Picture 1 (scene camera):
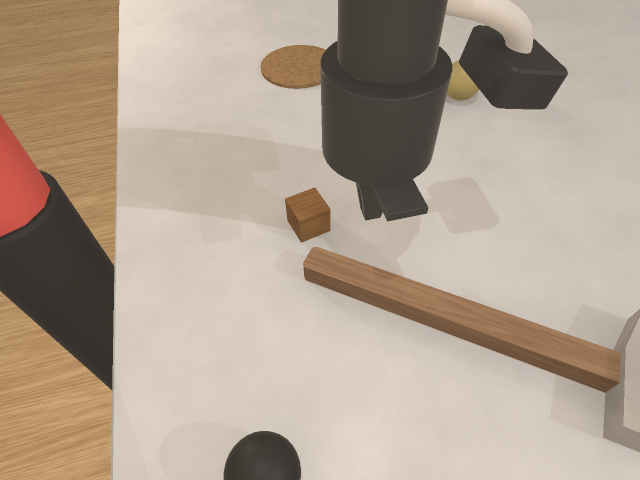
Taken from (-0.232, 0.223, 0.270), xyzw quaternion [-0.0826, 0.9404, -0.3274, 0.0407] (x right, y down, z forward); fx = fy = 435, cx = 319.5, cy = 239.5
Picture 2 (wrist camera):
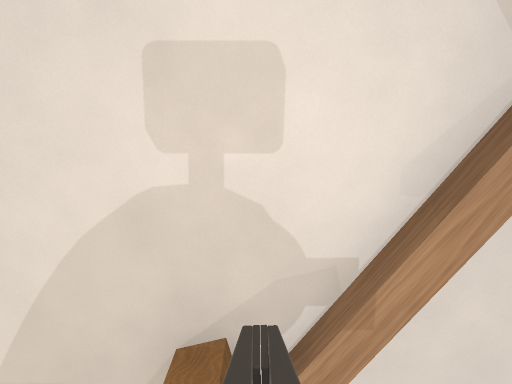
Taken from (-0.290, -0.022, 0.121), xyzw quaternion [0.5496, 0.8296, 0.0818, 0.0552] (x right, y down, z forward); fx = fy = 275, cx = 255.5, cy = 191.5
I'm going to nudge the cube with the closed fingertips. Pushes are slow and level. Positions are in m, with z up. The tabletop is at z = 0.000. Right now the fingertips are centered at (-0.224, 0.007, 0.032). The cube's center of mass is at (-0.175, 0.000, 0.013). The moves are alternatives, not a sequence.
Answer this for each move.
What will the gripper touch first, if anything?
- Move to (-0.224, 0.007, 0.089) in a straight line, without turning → Nothing
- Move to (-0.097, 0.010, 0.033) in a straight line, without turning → Nothing
